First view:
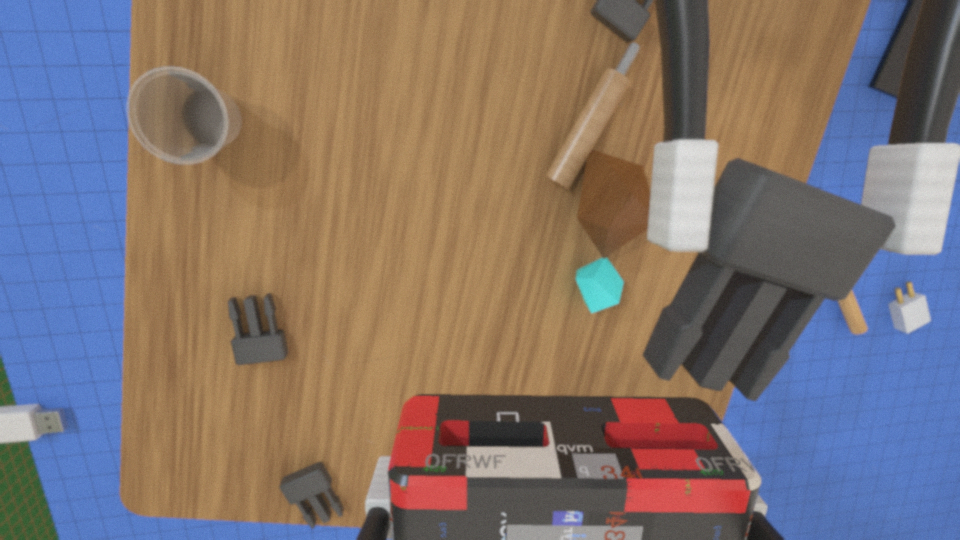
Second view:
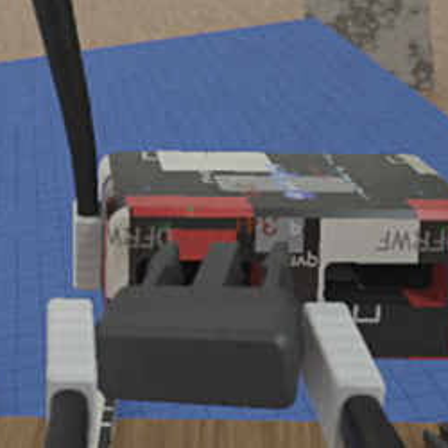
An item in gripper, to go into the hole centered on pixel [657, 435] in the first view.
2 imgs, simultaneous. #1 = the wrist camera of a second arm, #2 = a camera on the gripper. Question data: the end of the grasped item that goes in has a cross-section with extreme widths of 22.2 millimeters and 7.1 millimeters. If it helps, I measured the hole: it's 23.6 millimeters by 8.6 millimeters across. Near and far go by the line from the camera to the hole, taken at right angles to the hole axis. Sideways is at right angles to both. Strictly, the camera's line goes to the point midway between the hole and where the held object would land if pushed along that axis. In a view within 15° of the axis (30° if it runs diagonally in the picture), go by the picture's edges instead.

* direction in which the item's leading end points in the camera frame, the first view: [-0.33, 0.87, 0.35]
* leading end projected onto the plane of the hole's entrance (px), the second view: [204, 208]

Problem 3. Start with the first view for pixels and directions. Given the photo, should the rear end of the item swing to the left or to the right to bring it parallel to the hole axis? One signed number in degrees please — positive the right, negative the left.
-17

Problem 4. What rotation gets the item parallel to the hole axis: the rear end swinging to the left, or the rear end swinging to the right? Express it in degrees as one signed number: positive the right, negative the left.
-17
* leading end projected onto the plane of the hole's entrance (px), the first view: [677, 485]
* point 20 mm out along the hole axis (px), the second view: [216, 334]

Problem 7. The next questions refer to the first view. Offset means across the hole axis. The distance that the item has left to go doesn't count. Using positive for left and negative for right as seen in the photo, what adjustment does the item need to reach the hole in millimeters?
+5.4 mm

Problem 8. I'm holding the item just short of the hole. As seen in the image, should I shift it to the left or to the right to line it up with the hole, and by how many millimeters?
To the left, 5.4 mm

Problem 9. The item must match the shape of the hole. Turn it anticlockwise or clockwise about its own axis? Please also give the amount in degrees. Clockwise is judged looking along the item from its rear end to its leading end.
8° clockwise

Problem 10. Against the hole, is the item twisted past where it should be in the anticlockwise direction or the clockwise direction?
anticlockwise

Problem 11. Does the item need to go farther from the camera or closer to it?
Farther from the camera, by 13.4 mm.

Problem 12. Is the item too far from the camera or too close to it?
Too close to the camera, by 13.4 mm.
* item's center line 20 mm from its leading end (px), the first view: [759, 278]
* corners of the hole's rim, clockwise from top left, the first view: [599, 422], [703, 423], [720, 449], [608, 448]
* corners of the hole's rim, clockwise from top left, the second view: [136, 258], [260, 260], [259, 303], [135, 302]
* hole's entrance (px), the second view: [197, 281]
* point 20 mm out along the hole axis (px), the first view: [671, 355]
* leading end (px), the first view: [698, 377]
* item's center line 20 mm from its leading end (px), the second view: [207, 315]
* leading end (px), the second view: [228, 262]

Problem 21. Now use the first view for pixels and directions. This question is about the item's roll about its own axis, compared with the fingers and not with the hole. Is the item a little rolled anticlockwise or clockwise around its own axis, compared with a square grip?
anticlockwise
